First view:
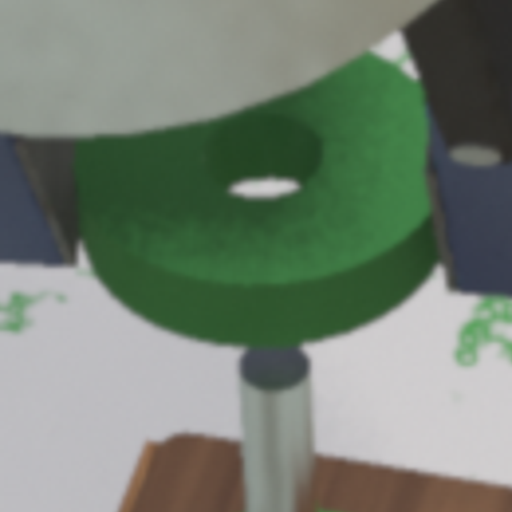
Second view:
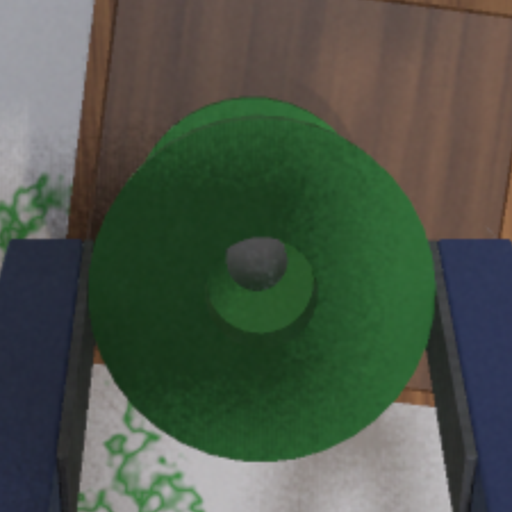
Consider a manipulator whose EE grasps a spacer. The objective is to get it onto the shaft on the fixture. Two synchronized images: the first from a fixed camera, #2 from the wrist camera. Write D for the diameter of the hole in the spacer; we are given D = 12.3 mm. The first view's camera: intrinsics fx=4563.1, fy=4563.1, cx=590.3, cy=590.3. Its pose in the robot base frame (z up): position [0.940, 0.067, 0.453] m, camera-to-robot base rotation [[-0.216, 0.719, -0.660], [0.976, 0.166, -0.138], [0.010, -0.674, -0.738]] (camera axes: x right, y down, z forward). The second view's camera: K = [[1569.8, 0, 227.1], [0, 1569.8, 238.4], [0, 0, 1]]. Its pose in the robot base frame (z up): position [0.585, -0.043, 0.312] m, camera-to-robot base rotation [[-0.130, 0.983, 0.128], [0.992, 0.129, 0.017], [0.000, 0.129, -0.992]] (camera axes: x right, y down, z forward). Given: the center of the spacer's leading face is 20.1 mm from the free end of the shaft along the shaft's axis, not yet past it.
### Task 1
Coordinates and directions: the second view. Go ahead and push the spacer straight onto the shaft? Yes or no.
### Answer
Yes. It's lined up and straight, so push it straight on.
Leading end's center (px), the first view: [266, 220]
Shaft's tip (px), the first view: [274, 365]
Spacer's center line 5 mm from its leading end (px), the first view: [264, 184]
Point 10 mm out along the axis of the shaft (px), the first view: [270, 297]
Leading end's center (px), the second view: [260, 280]
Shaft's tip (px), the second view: [257, 261]
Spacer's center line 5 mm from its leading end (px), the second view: [260, 287]
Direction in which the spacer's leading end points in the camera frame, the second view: [0.00, -0.13, 0.99]
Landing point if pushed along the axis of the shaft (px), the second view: [256, 255]
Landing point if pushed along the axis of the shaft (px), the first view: [274, 361]
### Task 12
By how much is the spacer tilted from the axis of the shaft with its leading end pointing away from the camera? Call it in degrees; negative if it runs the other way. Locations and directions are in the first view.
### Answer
0
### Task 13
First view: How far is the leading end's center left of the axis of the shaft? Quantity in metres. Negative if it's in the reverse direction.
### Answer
0.000
